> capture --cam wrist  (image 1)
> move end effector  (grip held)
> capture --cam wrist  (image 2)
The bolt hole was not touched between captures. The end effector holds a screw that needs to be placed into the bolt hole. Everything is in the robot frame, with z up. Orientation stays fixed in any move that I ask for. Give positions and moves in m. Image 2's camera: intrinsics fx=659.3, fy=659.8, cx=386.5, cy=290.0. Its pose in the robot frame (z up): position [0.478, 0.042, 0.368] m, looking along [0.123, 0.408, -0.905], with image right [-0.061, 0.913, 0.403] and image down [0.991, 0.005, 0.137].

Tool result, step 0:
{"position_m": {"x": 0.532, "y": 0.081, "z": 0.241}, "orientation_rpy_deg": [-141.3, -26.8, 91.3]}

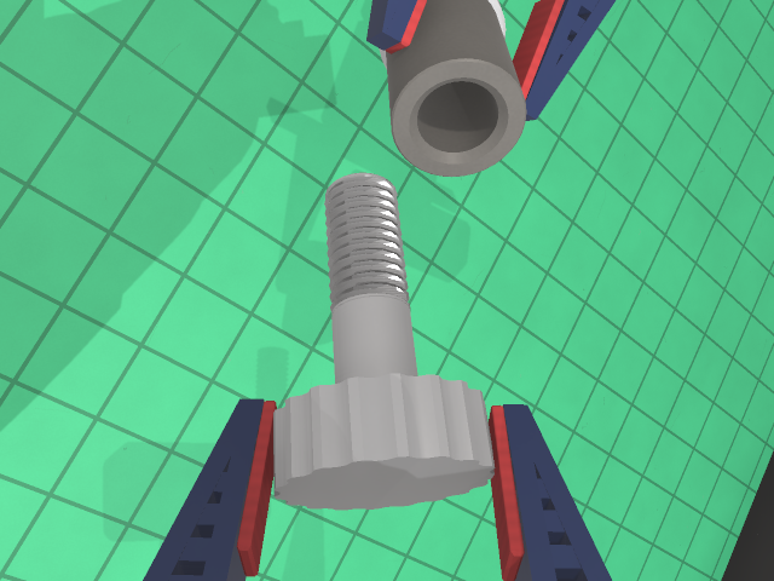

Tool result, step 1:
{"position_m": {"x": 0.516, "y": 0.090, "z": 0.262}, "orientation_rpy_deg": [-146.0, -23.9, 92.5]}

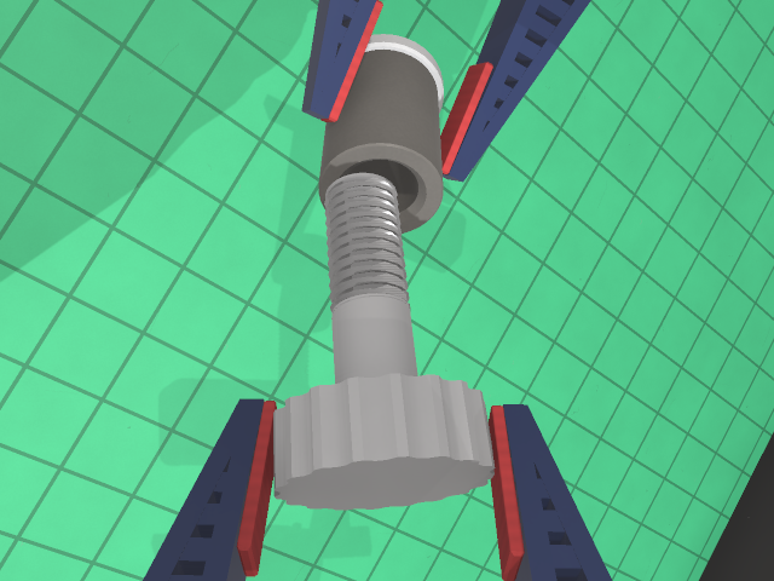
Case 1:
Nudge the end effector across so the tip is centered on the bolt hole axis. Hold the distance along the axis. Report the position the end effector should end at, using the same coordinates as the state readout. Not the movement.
{"x": 0.517, "y": 0.095, "z": 0.262}
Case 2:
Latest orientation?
[-146.0, -23.9, 92.5]
